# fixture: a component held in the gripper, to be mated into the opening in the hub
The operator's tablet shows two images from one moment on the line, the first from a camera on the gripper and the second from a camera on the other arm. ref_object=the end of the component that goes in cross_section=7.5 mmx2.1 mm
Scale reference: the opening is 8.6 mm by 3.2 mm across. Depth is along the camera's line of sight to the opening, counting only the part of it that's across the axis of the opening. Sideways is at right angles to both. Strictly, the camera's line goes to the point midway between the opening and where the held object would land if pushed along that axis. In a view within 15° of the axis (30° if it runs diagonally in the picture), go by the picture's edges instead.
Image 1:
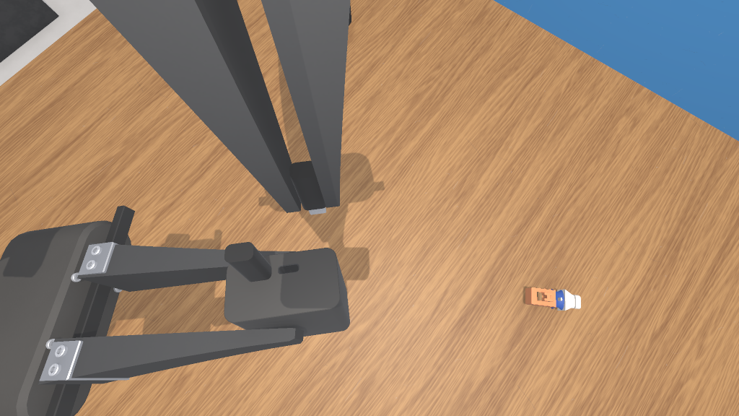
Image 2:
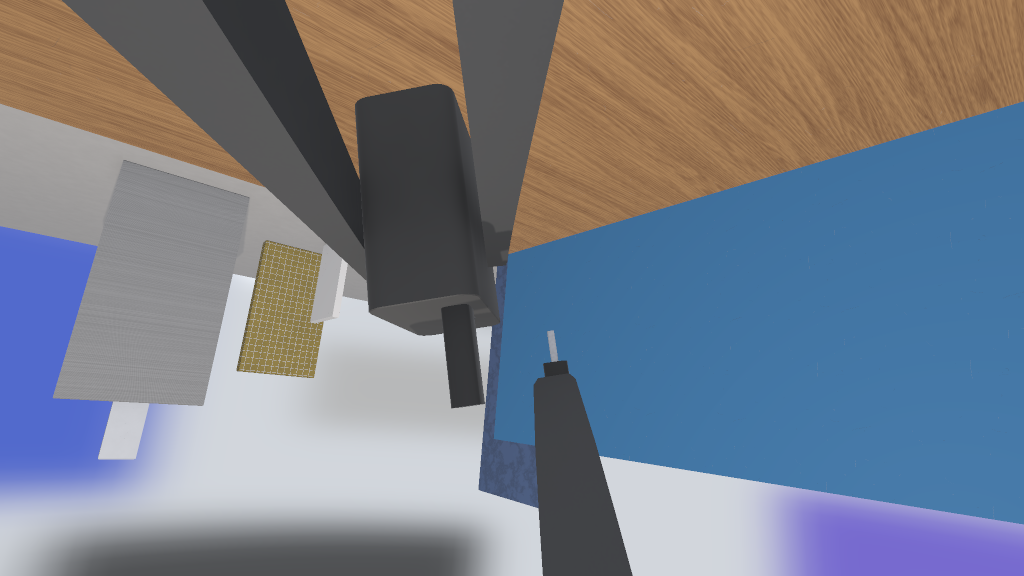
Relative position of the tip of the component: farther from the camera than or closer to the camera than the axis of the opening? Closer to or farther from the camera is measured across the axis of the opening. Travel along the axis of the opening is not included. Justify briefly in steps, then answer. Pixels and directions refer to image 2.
Image 2: leading end at (550, 332), opening at (467, 317)
Image 1: leading end at (318, 211), opening at (288, 268)
Let g be the gap along the axis, d the offset away from image 2's camera, and s the offset to the right in image 2
s ≈ 24.3 mm
In image 2 it looks 7.9 mm out along the axis: 0.98 g + 0.19 d - 0.02 s = 7.9
In image 1 it looks 25.1 mm across the axis (right is positive): 0.81 d + 0.59 s = 25.1
Solving: g = 6.0 mm, d = 13.3 mm
Final answer: Farther

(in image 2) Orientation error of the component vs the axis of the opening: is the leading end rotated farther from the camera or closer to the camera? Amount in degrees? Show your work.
If it were straight, the component would be seen about 82° from end-on
It's seen about 82° from end-on
Its back end leans 82 - 82 = 0°
Final answer: 0 degrees
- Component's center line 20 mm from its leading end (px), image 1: (310, 189)
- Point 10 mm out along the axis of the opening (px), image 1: (282, 261)
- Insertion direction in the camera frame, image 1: [0.02, 0.47, 0.88]
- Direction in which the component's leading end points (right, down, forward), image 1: [0.02, 0.46, 0.89]
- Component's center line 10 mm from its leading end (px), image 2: (555, 364)
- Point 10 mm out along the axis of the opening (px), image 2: (471, 351)
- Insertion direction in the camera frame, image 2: [-0.14, -0.96, 0.24]
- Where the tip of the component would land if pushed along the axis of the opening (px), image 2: (547, 314)
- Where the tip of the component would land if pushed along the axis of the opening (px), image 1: (320, 217)

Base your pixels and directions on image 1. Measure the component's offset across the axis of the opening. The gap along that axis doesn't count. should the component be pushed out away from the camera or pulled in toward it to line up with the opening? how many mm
pulled in toward the camera, 16.1 mm

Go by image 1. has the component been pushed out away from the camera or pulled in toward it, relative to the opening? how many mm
pushed out away from the camera, 16.1 mm

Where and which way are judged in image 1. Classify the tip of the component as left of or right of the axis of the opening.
Right

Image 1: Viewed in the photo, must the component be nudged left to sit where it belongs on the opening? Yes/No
Yes
